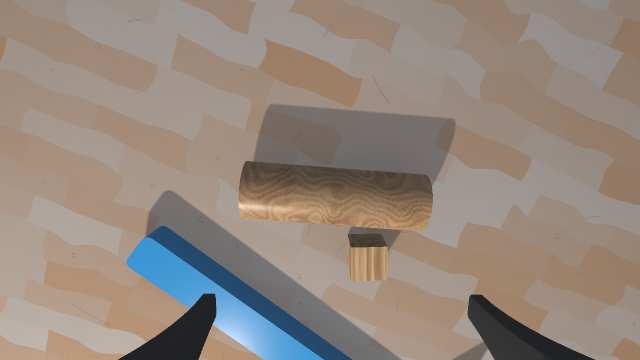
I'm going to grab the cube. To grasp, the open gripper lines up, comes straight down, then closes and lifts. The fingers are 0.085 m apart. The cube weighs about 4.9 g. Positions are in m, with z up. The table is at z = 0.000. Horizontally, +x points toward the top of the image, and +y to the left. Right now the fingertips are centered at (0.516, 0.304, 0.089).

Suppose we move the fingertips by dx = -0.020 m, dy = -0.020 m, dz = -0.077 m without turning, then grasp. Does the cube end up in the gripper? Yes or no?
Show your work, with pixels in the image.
Open fingertips: (293, 258) and (440, 259)
Their height above the table: 0.012 m
Way in: clear.
The fingers overlap it by 0.008 m from their tips.
Width at the pads: 0.020 m
Once gripped, the pads press on it head-on.
Weight: about 4.9 g
Center of mass: (366, 256), 0.001 m horizontally from the middle of where it's gripped
The pads can hold that.
Answer: Yes
